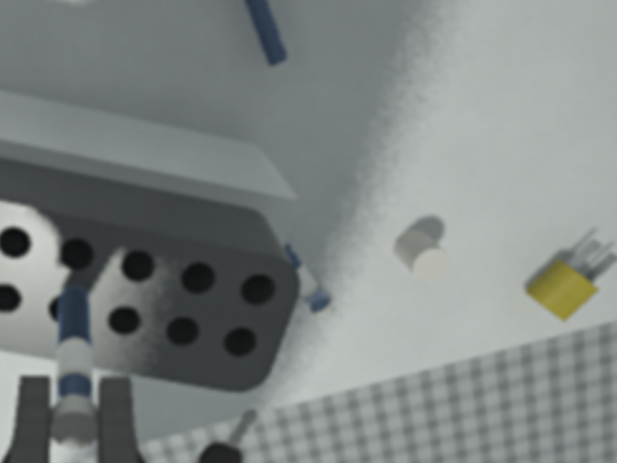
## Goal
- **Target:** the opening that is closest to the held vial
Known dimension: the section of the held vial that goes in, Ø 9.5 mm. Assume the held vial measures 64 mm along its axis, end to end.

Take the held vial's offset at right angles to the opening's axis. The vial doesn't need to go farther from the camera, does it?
Yes, it does.
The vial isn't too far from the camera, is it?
No, it isn't.
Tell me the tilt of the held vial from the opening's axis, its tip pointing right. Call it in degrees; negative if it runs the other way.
-3
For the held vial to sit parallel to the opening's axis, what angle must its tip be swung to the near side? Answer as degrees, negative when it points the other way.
-3
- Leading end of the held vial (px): (74, 297)
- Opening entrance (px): (64, 309)
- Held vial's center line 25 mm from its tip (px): (74, 340)
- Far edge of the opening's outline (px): (63, 324)
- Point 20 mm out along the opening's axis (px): (61, 340)
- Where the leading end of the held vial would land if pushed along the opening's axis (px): (74, 293)
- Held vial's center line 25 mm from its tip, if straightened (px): (71, 336)
